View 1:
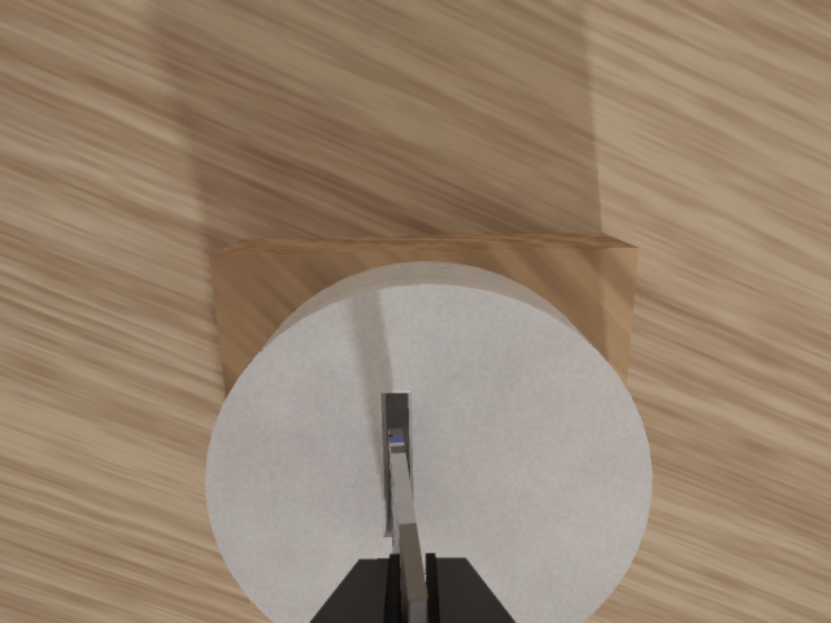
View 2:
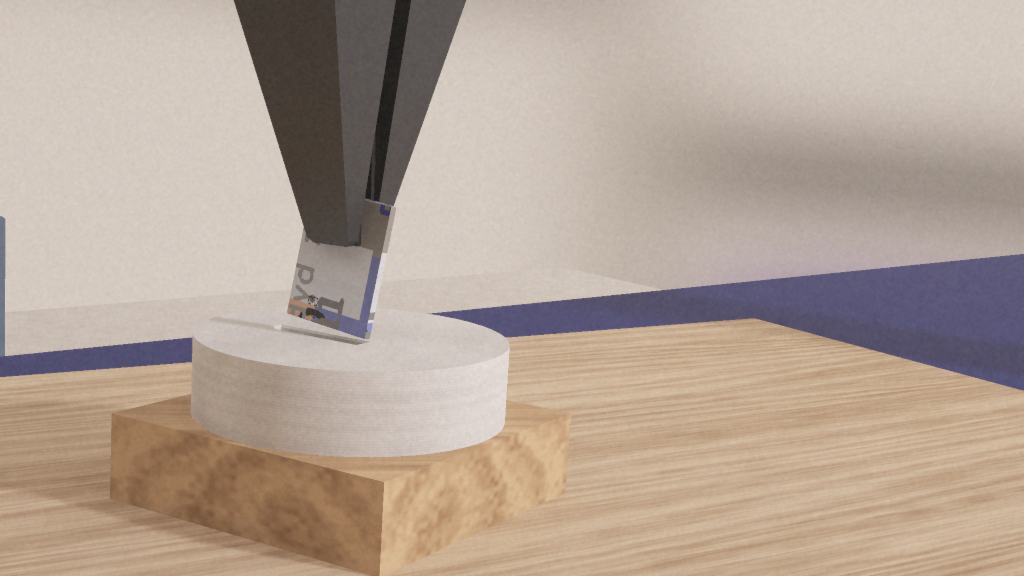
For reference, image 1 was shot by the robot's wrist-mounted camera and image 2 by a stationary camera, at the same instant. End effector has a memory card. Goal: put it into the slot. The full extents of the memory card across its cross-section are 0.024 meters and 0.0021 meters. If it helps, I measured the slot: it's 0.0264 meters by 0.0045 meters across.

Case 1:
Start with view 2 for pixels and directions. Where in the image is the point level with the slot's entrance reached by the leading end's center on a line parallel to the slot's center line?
(327, 336)
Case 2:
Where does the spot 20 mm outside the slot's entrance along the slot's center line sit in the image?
(321, 252)
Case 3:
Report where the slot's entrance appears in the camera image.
(317, 334)
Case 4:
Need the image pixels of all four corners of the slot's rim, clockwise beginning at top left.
(269, 327), (281, 324), (367, 341), (355, 344)
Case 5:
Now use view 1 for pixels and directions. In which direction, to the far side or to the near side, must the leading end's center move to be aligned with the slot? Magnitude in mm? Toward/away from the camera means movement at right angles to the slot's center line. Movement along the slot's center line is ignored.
Near side, 2.8 mm
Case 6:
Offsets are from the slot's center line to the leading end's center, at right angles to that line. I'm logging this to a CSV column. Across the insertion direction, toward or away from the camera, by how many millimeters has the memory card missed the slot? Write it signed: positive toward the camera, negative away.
-2.8
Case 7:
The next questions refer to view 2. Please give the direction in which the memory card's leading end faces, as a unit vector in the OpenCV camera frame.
[-0.21, 0.97, 0.13]
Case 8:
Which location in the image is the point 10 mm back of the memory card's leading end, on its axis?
(335, 285)
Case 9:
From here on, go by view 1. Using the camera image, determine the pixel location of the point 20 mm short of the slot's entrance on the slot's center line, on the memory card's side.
(391, 547)
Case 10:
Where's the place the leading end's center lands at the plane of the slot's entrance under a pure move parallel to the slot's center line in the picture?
(397, 481)
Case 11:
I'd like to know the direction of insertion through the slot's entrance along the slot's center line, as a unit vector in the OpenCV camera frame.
[0.01, -0.26, 0.96]
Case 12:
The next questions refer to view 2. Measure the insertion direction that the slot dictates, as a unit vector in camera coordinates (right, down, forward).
[-0.06, 0.98, 0.17]
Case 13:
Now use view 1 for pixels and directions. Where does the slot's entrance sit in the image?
(396, 466)
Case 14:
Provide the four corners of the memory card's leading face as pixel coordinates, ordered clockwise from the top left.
(388, 428), (401, 427), (404, 546), (392, 547)
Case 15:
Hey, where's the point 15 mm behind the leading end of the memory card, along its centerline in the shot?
(405, 561)
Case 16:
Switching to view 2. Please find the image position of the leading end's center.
(327, 326)
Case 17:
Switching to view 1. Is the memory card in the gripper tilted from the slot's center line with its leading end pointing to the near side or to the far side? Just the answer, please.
Near side
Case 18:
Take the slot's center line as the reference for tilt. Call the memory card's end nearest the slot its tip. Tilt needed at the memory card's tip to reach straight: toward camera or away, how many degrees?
Away, 6°
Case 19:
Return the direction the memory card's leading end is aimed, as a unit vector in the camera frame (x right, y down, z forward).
[-0.10, -0.36, 0.93]
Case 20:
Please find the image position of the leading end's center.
(396, 490)
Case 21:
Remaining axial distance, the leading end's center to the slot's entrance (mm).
2.5 mm
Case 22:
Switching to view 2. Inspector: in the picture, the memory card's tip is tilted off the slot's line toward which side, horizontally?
Left
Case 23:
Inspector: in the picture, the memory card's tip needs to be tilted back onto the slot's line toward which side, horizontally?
Right
